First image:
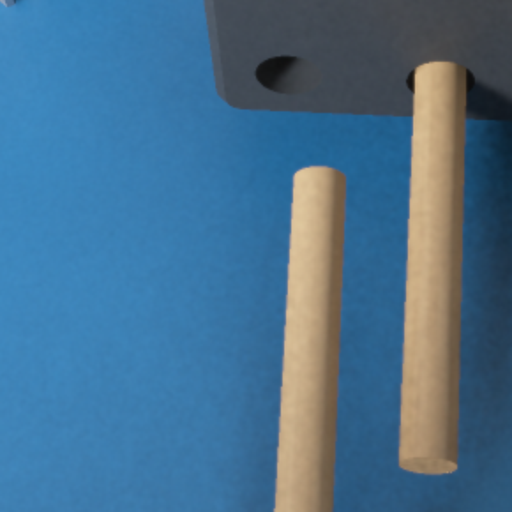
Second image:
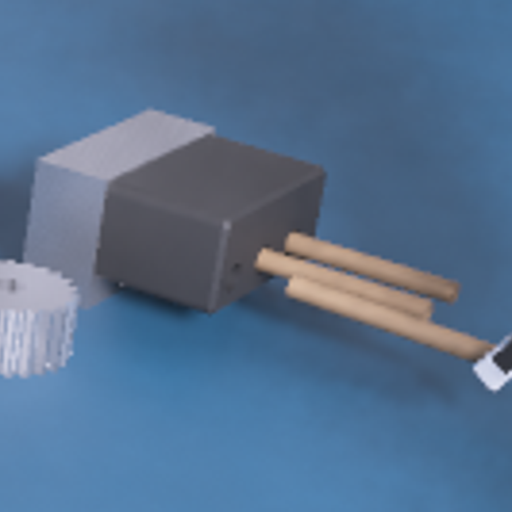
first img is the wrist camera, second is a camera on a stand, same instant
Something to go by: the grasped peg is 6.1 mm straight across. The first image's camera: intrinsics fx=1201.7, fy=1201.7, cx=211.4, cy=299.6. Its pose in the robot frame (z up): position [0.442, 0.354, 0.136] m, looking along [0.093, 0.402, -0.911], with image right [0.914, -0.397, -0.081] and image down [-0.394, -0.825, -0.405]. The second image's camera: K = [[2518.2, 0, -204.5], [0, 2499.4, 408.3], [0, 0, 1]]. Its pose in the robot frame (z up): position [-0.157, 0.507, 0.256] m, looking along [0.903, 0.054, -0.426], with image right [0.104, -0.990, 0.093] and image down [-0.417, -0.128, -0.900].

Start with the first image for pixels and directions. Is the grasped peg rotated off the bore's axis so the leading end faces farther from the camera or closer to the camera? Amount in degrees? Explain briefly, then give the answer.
Leading end at x=320, y=178
30 mm back along its center line: x=308, y=426
If it were straight, that would be at x=301, y=423
The difference has a component of 3.4 px farther from the camera
At about 2.87 px/mm, that's 3.4 / 2.87 = 1.2 mm
Its back end leans asin(1.2 / 30) = 2° that way, so its leading end points closer to the camera
Final answer: closer, 2°
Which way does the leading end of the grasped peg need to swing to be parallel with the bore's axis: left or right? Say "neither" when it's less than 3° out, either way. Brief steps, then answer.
Leading end at x=320, y=178
30 mm back along its center line: x=308, y=426
If it were straight, that would be at x=301, y=423
The difference has a component of 7.2 px right
At about 9.33 px/mm, that's 7.2 / 9.33 = 0.8 mm
Its back end leans asin(0.8 / 30) = 2° that way, so its leading end points left
Final answer: neither
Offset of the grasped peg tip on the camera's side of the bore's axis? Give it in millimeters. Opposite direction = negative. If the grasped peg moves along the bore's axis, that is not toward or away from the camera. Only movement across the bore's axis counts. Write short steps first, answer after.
The first image: leading end at x=320, y=178, bore at x=288, y=75
The second image: leading end at x=291, y=285, bore at x=233, y=277
Let g be the gap along the axis, d the offset away from the first image's camera, and s the offset to the right in the first image
s ≈ 4.8 mm
In the first image it looks 11.5 mm out along the axis: 0.83 g + 0.56 d - 0.01 s = 11.5
In the second image it looks -2.6 mm across the axis (down is positive): 0.94 d - 0.33 s = -2.6
Solving: g = 14.6 mm, d = -1.1 mm
Final answer: 1.1
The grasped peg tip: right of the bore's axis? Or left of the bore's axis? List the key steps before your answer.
Leading end at x=320, y=178, bore at x=288, y=75
Gap along the axis ≈ 14.7 mm
Pushed straight in, it lands at x=328, y=73
Its miss has a component of 39.4 px right
Scale that way ≈ 8.19 px/mm
Offset = 39.4 / 8.19 = 4.8 mm
Final answer: right
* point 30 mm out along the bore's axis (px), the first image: x=267, y=298
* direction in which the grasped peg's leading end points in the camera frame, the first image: [0.08, -0.93, 0.36]
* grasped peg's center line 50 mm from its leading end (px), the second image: x=469, y=348
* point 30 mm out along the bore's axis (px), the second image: x=336, y=310
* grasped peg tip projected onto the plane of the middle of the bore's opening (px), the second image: x=241, y=270
